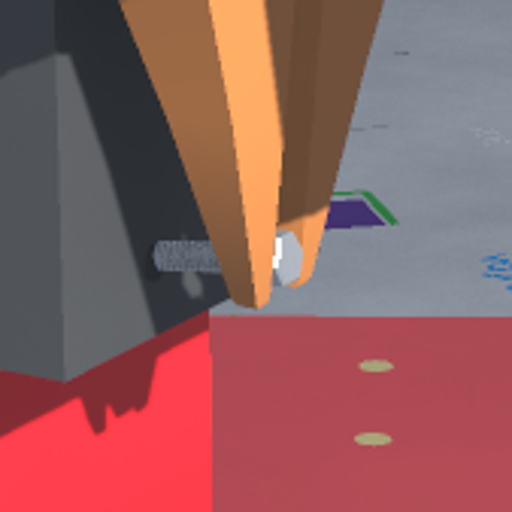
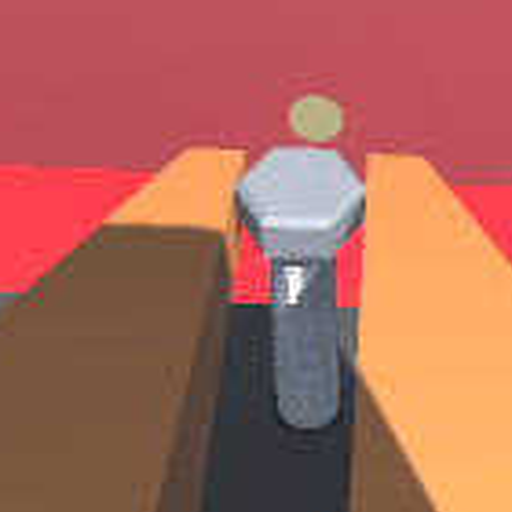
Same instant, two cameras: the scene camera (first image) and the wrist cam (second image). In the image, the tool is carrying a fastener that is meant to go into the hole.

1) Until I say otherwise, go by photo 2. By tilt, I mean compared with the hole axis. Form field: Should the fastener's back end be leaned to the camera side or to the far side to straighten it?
The back end should be leaned 7° to the far side.
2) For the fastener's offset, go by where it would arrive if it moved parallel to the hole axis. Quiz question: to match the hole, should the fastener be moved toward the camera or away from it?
Away from it
